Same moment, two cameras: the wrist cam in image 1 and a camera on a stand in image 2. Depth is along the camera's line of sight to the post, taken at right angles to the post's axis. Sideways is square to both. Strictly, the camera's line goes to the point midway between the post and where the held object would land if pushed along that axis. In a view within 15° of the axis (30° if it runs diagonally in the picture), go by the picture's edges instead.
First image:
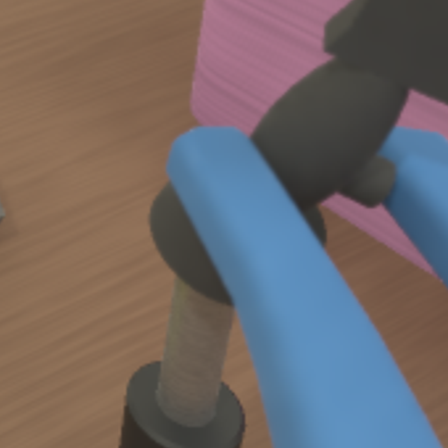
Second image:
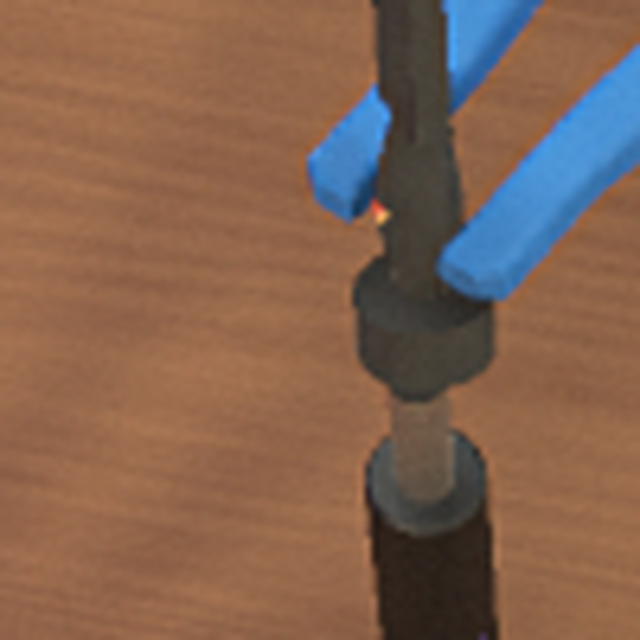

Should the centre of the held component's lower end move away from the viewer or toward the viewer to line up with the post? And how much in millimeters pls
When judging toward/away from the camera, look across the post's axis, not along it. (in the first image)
Away, 1.5 mm
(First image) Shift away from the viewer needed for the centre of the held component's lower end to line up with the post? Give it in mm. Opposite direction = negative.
1.5
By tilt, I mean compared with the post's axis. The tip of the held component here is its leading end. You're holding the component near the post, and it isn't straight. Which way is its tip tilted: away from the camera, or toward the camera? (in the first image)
away
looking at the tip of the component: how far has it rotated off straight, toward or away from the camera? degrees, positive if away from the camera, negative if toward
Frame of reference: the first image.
+9°
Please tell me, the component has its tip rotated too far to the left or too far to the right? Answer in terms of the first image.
Too far to the left.
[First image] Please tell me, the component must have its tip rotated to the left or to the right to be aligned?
To the right.
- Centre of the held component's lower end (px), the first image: (215, 243)
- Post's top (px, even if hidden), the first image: (209, 266)
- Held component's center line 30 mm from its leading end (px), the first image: (371, 78)
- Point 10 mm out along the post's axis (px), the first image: (221, 200)
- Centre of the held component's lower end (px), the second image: (426, 347)
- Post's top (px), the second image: (416, 376)
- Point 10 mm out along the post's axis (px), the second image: (412, 332)
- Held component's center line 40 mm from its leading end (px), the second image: (411, 56)
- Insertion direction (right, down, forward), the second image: [0.05, 0.52, 0.85]
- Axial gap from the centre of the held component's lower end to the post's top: 5.0 mm
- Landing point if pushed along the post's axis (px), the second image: (428, 369)
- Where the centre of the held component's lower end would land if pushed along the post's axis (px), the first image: (209, 275)
